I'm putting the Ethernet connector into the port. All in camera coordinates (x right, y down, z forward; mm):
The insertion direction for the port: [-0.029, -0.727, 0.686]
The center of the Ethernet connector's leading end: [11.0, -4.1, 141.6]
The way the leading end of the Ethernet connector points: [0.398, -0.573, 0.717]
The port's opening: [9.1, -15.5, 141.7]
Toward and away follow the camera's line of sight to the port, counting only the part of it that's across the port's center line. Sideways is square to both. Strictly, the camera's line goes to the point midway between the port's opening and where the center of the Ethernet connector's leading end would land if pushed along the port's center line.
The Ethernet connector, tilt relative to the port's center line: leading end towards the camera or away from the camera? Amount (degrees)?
12° away
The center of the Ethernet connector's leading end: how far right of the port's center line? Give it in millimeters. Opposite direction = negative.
0.5
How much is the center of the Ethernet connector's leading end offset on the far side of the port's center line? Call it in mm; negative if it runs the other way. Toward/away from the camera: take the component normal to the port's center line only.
7.9
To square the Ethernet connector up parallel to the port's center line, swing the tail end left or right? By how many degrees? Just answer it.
24° right
